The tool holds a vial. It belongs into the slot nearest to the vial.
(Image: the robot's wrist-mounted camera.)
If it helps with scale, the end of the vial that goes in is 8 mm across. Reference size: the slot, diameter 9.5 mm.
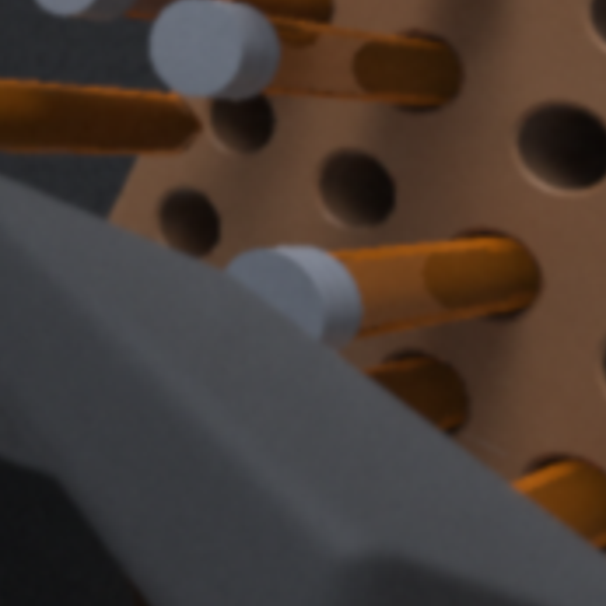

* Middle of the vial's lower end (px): (196, 126)
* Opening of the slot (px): (239, 118)
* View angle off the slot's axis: 28.3°
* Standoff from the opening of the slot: 5.3 mm
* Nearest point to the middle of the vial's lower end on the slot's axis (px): (219, 117)
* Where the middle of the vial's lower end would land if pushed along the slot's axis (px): (217, 127)
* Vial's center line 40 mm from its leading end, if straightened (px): (12, 119)

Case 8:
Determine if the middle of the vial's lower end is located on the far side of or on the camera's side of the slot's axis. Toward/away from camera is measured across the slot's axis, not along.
Far side
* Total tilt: 1.1°
